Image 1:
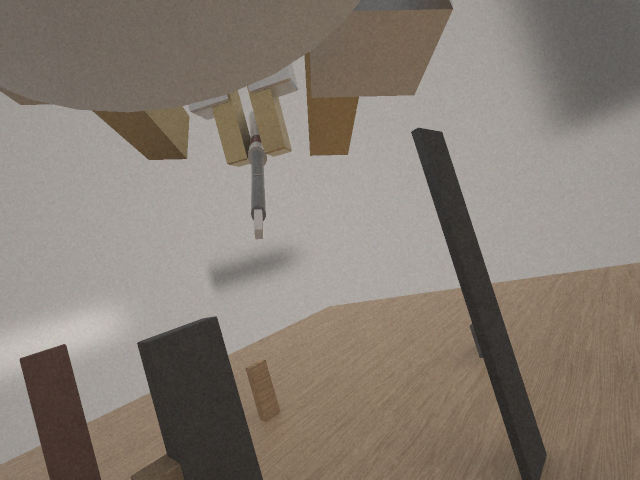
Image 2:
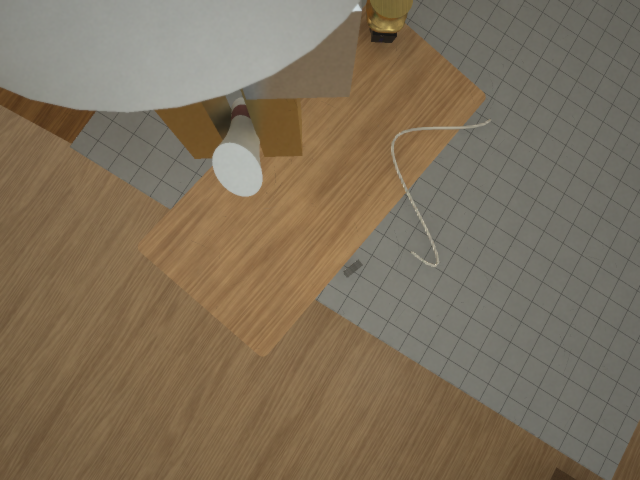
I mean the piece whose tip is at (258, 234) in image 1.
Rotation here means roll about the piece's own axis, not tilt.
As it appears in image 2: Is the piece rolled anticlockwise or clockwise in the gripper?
anticlockwise
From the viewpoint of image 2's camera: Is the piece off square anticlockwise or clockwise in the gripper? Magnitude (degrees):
21° anticlockwise
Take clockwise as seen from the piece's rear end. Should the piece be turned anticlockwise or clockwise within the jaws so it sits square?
clockwise
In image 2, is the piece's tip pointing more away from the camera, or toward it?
away
